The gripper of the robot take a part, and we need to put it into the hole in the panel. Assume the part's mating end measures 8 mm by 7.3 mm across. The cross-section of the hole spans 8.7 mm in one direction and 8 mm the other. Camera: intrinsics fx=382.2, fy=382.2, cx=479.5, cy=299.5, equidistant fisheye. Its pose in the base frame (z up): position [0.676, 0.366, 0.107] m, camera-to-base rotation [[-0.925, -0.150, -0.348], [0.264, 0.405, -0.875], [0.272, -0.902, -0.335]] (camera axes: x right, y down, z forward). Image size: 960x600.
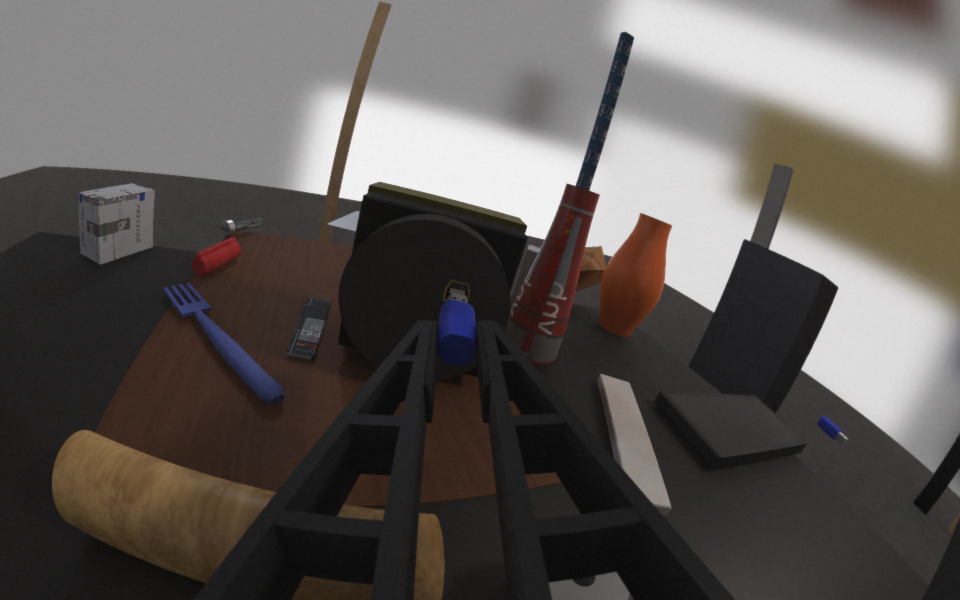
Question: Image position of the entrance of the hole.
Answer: (457, 292)

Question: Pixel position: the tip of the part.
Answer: (456, 302)

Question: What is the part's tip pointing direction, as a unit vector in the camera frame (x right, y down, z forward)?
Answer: [-0.06, -0.36, 0.93]

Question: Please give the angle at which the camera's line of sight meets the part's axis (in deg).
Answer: 21.5

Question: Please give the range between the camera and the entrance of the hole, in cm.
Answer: 15.7 cm

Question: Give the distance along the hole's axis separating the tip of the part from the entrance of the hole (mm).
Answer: 11.5

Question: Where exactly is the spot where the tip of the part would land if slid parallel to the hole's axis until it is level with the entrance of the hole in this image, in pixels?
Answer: (456, 292)

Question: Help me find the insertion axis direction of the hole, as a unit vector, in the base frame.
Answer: [-0.22, -0.98, 0.00]

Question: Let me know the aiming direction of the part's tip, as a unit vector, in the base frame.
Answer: [-0.22, -0.98, 0.00]

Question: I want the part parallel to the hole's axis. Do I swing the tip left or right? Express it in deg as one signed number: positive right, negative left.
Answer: 0.2

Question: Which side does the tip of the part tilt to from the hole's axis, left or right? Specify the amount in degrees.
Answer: 0.2 degrees left

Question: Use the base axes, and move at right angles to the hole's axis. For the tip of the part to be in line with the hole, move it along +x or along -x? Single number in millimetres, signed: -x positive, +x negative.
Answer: 0.3

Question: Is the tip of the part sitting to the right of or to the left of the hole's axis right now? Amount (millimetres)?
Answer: 0.2 mm left

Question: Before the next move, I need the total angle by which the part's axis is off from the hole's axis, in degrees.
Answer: 0.2
